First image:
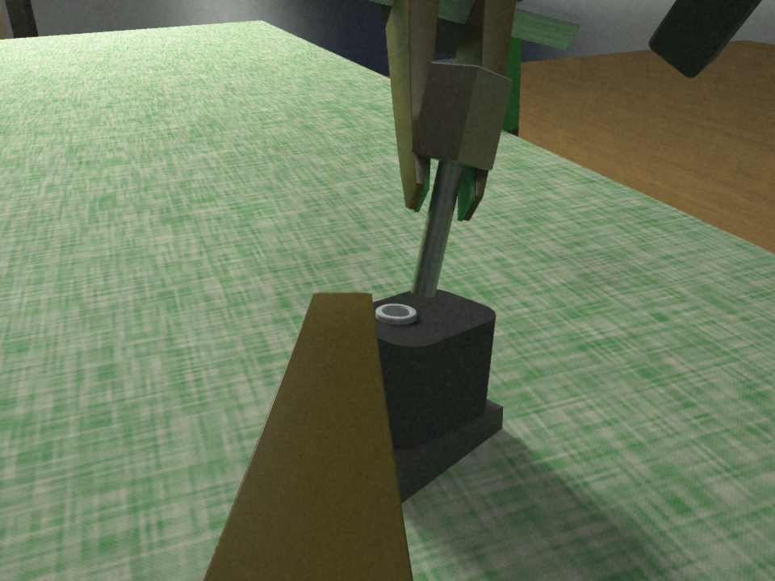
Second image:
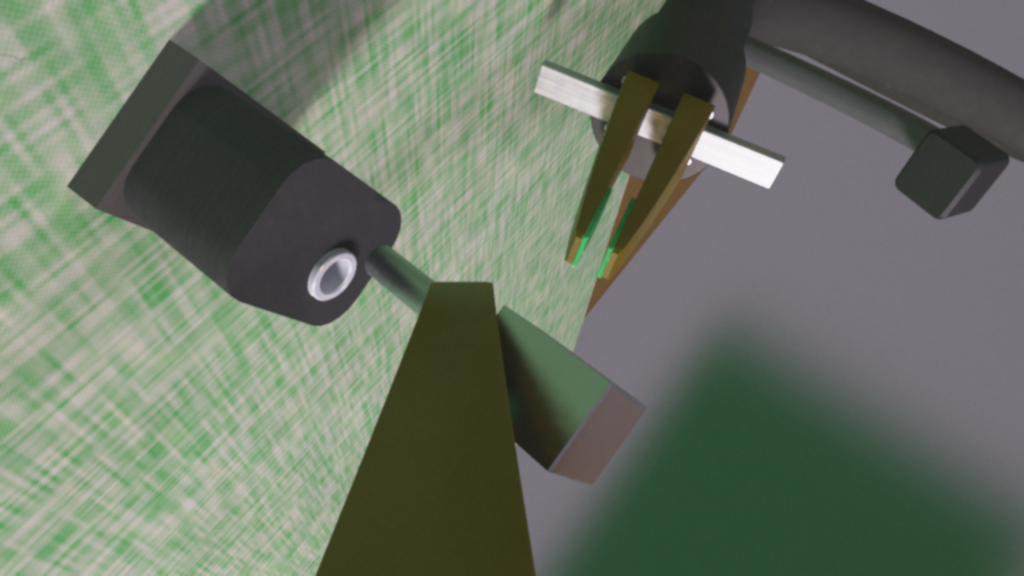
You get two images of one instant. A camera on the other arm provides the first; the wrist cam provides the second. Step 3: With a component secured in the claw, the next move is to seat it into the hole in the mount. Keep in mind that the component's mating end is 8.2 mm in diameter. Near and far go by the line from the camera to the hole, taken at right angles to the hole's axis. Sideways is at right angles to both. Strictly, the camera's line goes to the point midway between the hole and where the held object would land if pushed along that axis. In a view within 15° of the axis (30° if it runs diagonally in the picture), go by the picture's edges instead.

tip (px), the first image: (422, 294)
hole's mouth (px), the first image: (396, 310)
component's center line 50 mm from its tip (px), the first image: (456, 140)
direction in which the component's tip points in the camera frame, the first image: [-0.21, 0.97, 0.16]
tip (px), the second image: (379, 260)
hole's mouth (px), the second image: (335, 276)
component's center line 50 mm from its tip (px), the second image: (522, 374)
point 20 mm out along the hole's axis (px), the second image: (395, 321)
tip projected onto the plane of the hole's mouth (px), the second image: (354, 242)
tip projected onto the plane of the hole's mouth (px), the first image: (420, 318)
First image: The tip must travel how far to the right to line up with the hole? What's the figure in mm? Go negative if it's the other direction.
-8.2
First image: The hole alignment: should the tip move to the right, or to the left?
left
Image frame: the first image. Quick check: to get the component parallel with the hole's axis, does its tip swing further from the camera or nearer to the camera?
further
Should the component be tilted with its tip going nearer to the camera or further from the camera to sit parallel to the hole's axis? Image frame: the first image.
further
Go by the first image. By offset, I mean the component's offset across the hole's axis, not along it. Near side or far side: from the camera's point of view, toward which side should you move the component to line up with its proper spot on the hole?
Far side
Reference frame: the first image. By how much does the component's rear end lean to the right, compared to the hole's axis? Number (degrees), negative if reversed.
+8
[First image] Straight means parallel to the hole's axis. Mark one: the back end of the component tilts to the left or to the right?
right
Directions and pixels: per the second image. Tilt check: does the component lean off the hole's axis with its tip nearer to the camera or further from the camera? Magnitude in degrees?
further, 14°
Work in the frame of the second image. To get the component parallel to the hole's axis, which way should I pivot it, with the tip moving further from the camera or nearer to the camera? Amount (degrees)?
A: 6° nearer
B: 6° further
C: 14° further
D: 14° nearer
D
